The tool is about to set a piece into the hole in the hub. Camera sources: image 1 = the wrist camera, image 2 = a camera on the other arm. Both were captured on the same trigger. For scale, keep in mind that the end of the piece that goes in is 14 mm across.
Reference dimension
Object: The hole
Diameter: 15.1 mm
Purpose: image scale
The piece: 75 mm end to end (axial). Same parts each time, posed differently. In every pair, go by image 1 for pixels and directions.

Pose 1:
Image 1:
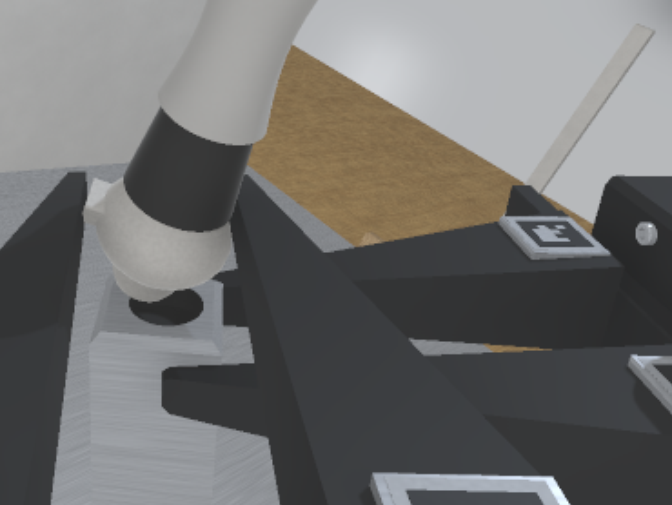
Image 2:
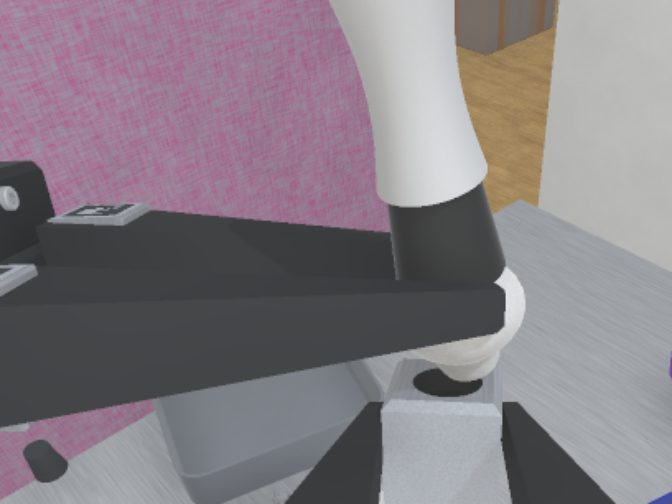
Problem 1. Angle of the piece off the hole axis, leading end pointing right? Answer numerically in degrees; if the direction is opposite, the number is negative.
-16
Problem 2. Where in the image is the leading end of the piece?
[142, 280]
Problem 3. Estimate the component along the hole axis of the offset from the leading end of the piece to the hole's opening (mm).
2

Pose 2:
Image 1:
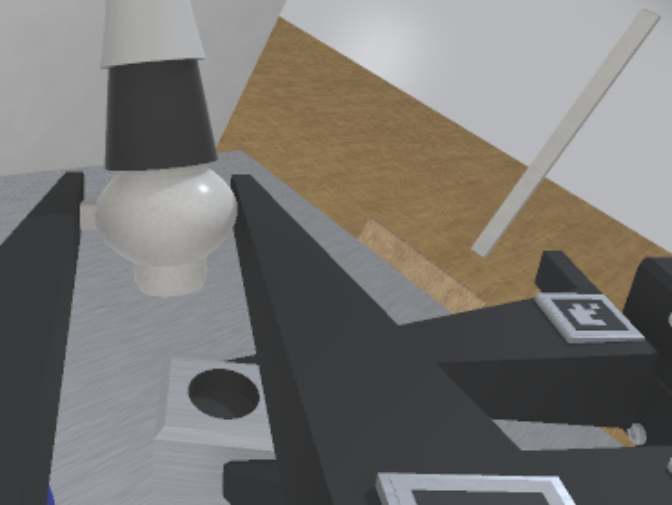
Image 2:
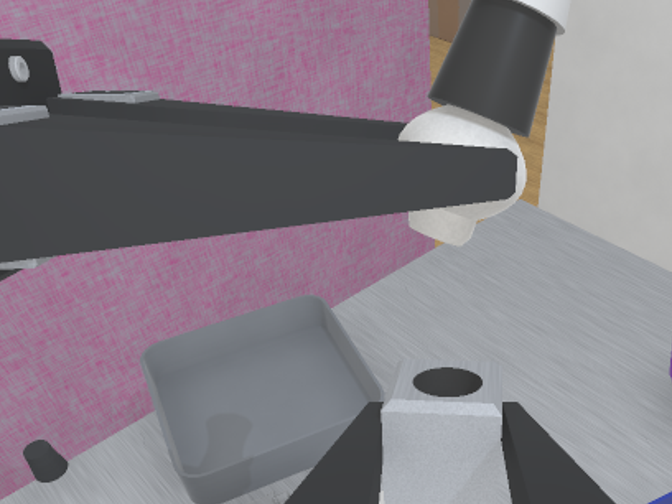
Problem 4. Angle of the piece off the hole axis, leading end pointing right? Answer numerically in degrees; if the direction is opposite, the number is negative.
8
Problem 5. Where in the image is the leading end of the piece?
[171, 288]
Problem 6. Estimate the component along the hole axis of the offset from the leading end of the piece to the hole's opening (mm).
28

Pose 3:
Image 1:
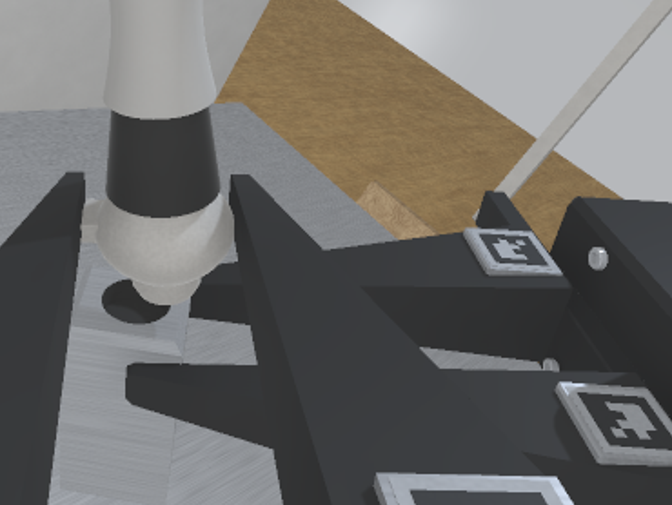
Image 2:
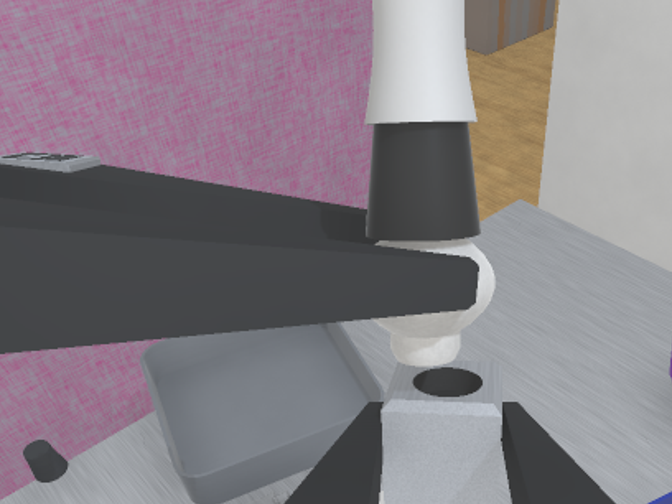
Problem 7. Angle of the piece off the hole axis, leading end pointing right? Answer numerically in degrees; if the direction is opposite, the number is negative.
6
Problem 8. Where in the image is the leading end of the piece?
[166, 286]
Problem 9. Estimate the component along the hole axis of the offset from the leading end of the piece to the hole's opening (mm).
8

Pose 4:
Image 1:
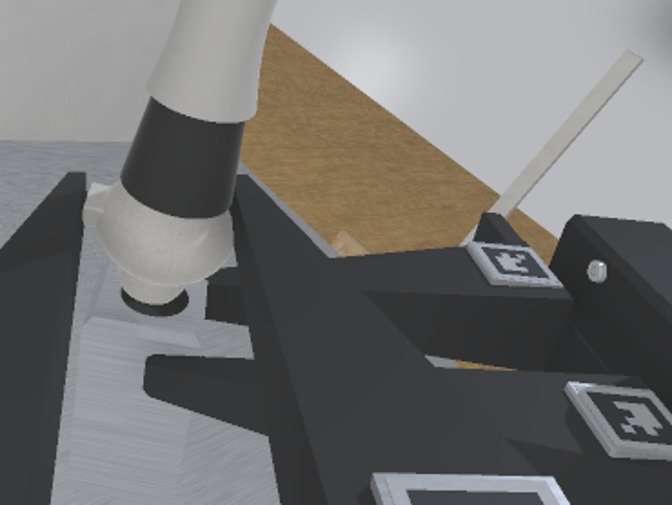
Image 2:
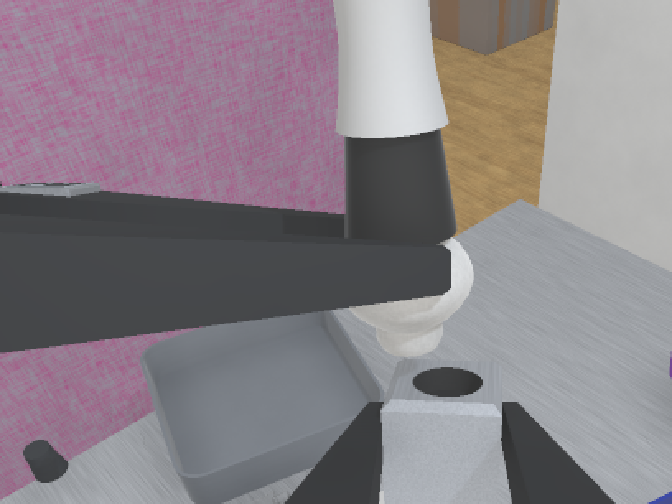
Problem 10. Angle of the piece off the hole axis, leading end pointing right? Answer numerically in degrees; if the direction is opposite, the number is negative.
-6
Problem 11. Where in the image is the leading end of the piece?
[149, 284]
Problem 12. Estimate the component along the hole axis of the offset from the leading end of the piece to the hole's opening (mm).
8

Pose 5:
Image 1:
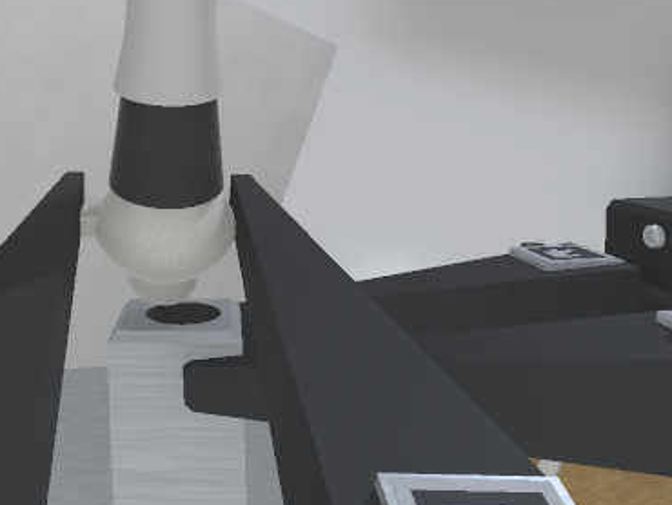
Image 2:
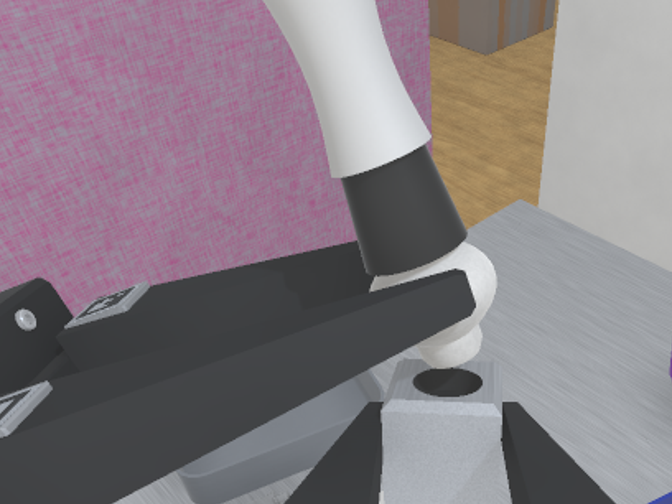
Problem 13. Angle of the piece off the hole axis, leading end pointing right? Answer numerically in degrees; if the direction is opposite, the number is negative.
-3
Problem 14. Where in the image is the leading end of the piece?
[162, 288]
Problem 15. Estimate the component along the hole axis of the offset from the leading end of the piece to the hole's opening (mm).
5

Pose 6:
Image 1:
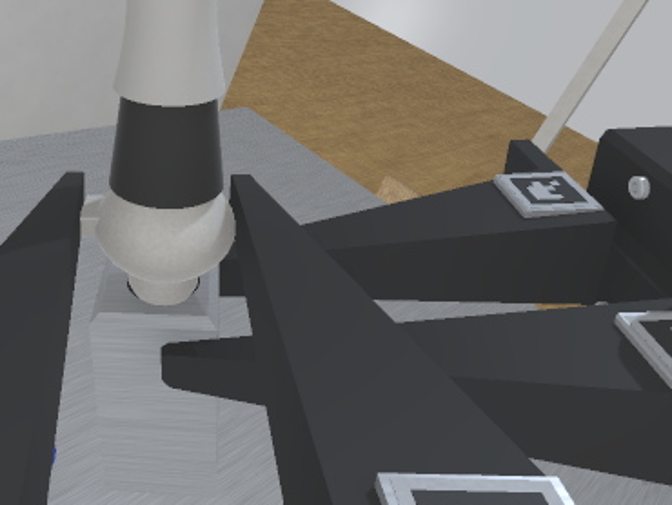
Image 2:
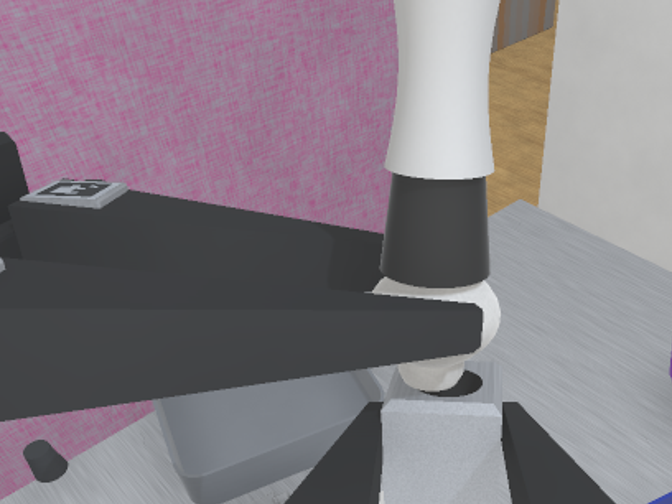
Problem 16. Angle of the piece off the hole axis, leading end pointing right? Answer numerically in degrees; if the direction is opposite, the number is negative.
-3
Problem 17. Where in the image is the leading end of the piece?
[162, 288]
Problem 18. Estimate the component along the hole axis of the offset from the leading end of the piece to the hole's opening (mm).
1
